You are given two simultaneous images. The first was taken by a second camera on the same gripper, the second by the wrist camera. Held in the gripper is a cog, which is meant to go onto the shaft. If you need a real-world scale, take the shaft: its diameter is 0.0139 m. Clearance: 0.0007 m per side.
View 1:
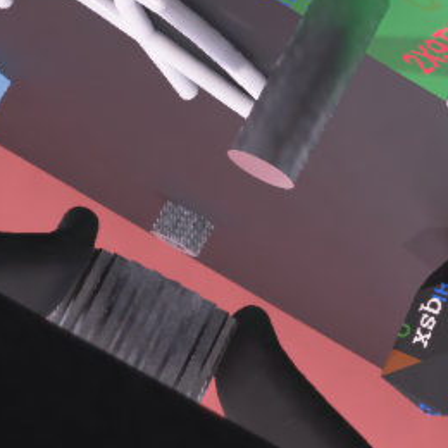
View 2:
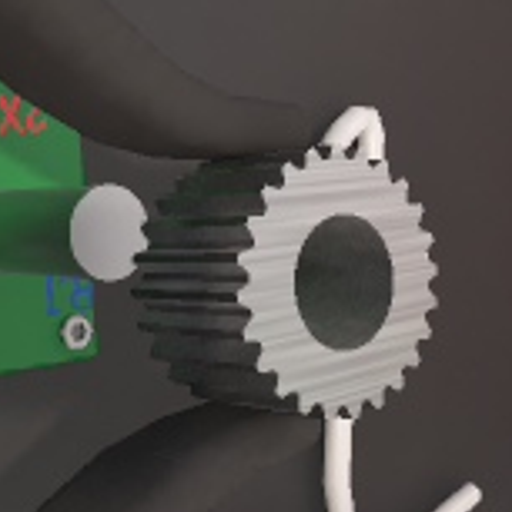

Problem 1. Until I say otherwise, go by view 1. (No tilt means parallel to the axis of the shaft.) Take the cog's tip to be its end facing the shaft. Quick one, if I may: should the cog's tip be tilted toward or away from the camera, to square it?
Toward
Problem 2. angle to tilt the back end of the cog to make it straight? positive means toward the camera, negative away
-2°
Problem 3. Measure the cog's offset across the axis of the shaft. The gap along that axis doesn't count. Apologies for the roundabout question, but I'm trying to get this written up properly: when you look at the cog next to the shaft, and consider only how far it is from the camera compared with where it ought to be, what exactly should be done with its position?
Move it farther from the camera
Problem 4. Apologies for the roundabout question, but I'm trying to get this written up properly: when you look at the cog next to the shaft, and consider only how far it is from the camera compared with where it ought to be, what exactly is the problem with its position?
It's too close to the camera
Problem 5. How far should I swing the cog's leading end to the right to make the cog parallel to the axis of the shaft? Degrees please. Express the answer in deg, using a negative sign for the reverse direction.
2
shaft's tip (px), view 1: x=260, y=169
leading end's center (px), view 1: x=161, y=286
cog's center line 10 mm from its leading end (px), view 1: x=136, y=336
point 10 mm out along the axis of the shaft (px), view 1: x=235, y=215
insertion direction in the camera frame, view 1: [0.48, -0.86, 0.16]
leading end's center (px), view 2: x=235, y=280
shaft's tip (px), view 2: x=110, y=232
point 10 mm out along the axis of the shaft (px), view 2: x=151, y=233
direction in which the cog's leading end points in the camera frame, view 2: [-0.69, 0.08, 0.72]
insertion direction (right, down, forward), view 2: [-0.72, 0.05, 0.69]
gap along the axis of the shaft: 28.3 mm
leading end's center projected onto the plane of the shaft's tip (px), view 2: x=106, y=273
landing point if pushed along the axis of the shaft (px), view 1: x=235, y=153
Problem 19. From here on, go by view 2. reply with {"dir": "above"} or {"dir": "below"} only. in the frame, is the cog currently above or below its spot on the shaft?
{"dir": "below"}
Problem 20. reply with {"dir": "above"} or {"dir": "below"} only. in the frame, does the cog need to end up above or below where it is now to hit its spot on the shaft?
{"dir": "above"}
